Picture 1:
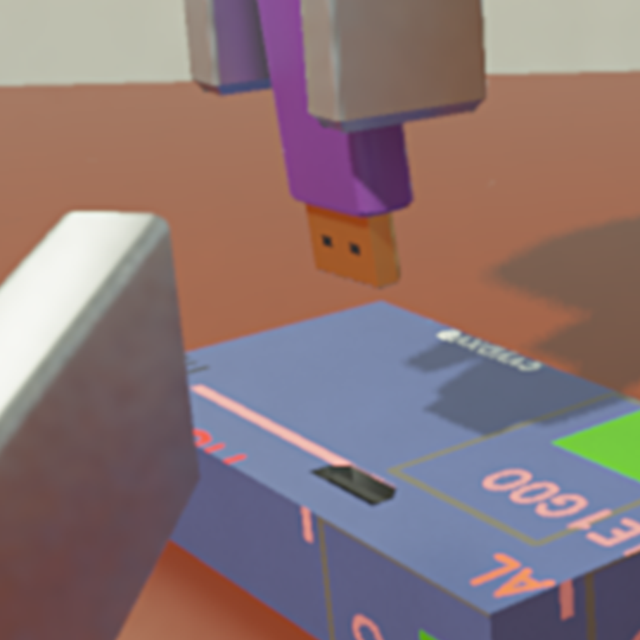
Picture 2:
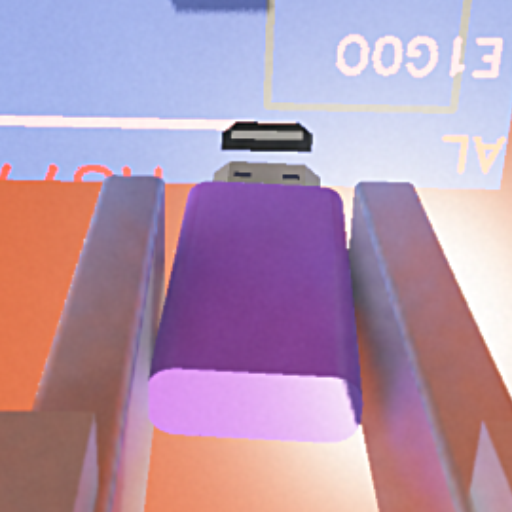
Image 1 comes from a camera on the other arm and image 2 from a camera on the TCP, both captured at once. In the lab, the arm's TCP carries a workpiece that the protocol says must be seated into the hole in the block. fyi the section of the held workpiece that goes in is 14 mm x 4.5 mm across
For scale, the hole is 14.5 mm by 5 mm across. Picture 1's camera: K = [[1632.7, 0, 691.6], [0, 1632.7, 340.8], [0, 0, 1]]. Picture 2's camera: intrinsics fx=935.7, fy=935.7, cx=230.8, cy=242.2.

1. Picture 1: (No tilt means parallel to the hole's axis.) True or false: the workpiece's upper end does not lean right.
true

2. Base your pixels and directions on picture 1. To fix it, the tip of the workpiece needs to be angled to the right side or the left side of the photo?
It needs to be angled to the left side.

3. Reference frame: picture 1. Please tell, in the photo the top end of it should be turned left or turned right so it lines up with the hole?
right

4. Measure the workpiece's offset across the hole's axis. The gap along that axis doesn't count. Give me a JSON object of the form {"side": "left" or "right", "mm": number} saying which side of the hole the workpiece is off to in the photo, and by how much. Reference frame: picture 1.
{"side": "right", "mm": 2.9}

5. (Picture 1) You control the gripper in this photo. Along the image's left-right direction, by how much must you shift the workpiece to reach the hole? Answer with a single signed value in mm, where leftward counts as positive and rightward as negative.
+2.9 mm

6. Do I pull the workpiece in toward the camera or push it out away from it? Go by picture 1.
Pull it in toward the camera, 2.6 mm.

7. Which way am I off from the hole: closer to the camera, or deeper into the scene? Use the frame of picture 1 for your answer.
Deeper into the scene.

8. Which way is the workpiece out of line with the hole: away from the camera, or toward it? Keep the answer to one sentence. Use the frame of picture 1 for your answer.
It is out of line away from the camera.
